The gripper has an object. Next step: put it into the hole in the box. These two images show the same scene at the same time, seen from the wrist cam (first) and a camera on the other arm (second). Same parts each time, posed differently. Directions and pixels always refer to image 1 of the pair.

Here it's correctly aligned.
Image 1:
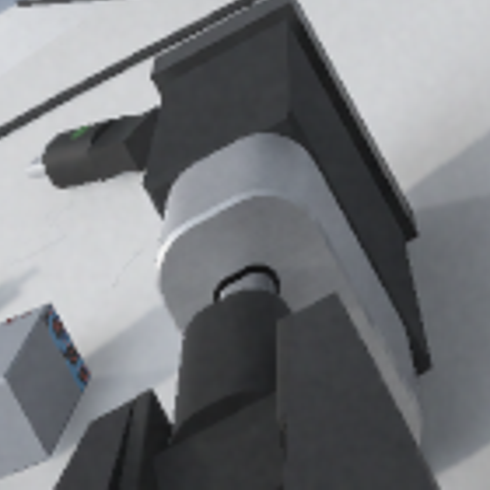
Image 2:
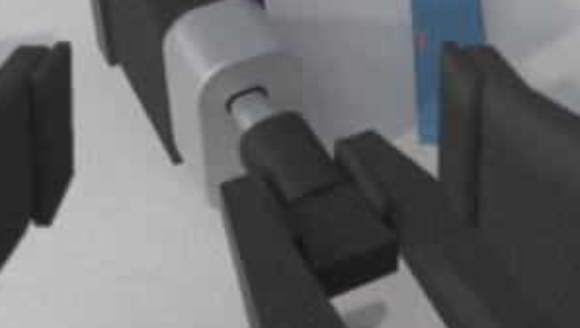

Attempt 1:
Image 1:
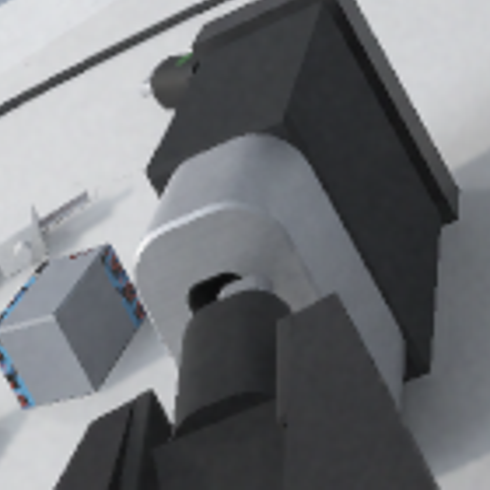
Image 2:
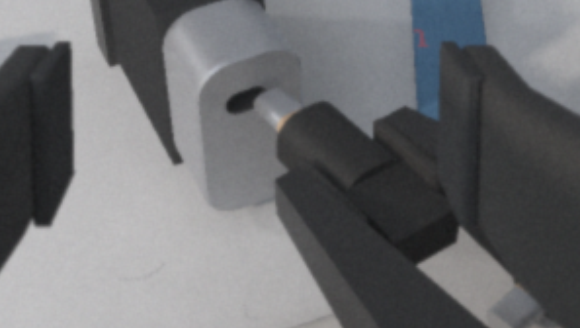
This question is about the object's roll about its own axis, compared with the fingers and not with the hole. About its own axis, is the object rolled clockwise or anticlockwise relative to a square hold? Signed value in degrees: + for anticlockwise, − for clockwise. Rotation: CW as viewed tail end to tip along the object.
-6
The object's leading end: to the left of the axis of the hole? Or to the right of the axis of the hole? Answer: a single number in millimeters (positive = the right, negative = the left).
3.0

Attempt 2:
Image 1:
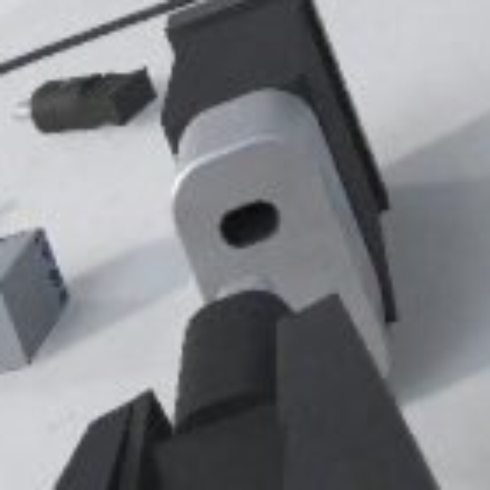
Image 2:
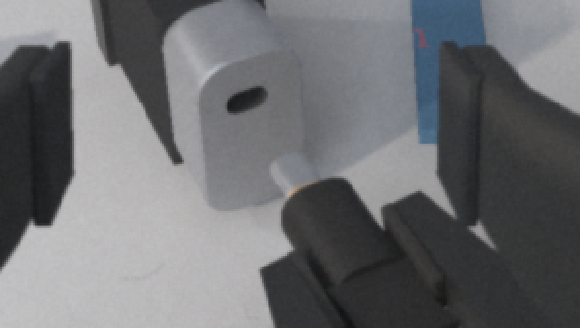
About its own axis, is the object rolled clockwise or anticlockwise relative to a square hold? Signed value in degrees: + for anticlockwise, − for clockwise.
-8
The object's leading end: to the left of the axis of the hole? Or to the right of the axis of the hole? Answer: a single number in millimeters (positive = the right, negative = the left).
-0.1

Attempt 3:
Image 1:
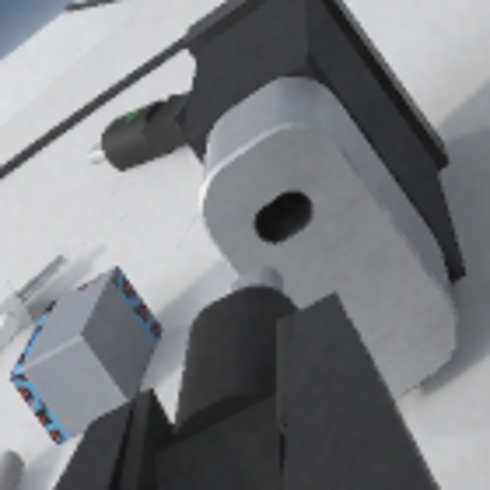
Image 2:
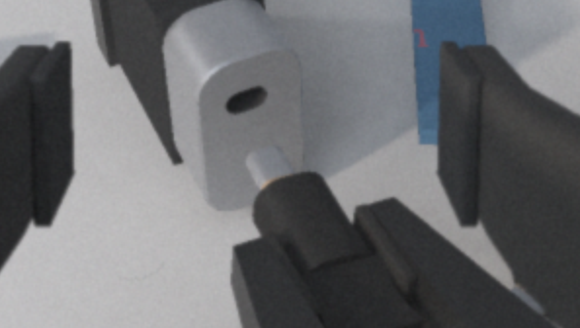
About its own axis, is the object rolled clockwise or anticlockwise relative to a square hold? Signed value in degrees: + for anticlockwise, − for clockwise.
0
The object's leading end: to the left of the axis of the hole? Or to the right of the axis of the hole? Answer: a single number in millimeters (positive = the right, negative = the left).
-3.4
